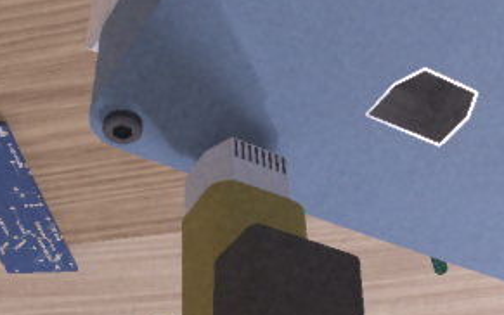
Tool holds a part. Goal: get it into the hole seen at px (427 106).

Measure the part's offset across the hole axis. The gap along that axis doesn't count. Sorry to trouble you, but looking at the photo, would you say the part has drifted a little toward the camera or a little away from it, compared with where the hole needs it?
away

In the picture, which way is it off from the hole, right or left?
left
